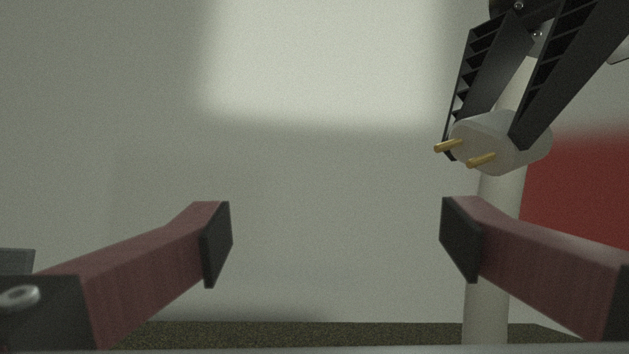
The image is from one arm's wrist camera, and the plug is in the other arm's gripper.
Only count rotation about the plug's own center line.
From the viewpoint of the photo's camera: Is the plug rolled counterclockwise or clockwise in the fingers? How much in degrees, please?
clockwise, 31°

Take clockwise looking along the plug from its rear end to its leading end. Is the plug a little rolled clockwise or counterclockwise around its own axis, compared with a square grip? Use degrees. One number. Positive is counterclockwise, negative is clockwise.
31
